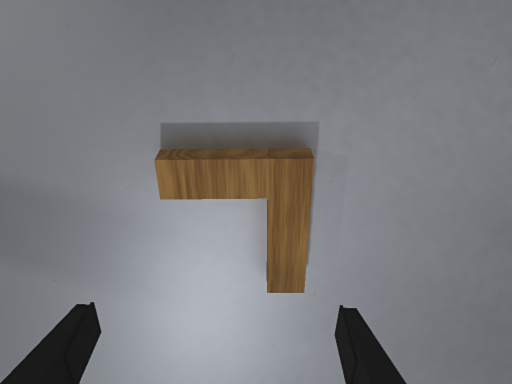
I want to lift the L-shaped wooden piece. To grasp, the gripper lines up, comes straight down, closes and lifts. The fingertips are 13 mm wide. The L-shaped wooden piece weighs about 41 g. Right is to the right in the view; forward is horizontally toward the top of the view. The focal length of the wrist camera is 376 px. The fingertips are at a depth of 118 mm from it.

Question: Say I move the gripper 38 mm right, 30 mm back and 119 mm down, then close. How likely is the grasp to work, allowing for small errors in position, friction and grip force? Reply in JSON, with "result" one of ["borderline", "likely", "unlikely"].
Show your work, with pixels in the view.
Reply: Open fingertips: (236, 204) and (354, 206)
Their height above the table: 7 mm
Way in: clear.
The fingers overlap it by 9 mm from their tips.
Width at the pads: 25 mm
Once gripped, the pads press on it head-on.
Weight: about 41 g
Center of mass: (260, 206), 17 mm horizontally from the middle of where it's gripped
The pads can hold that.
Answer: {"result": "likely"}
